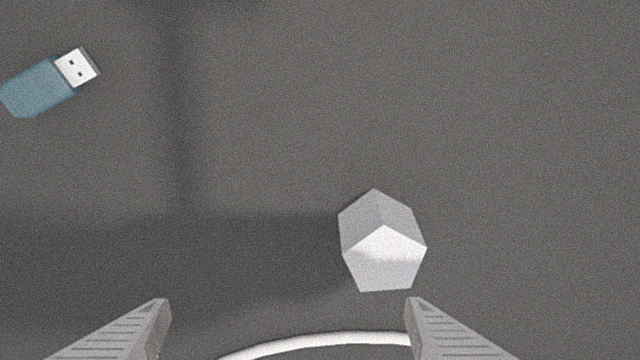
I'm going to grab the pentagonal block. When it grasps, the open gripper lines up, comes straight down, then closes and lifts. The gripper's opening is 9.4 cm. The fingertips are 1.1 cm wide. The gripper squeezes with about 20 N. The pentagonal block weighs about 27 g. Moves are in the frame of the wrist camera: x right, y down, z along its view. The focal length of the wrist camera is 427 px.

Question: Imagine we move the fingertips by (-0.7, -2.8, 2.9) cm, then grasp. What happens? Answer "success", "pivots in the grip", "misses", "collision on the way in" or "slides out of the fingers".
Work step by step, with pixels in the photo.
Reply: Open fingertips: (176, 229) and (377, 228)
Their height above the table: 1.6 cm
Way in: a finger hits the pentagonal block at (383, 241).
Answer: collision on the way in

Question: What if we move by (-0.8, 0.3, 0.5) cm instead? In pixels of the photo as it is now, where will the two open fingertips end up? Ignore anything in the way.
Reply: (154, 313) and (382, 312)

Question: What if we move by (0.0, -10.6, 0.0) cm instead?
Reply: (170, 43) and (404, 44)

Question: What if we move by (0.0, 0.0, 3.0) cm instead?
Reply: (192, 289) and (392, 288)
